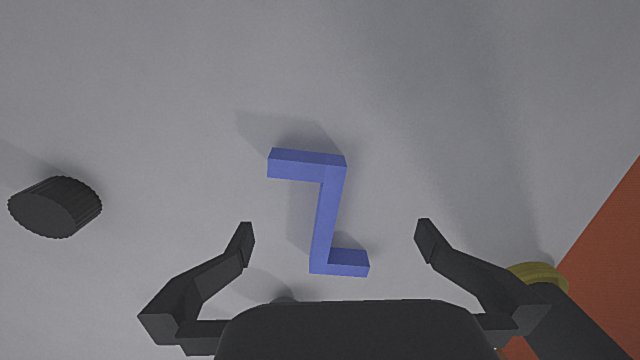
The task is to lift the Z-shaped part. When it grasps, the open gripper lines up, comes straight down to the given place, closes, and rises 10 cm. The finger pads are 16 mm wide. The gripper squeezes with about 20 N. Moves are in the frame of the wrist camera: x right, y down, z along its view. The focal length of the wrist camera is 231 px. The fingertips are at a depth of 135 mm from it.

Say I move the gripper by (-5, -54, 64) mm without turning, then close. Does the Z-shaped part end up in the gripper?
No.

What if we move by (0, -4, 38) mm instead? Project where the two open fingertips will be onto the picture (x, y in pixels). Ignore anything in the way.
(268, 215) and (394, 212)

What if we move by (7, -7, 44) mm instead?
(279, 210) and (401, 207)
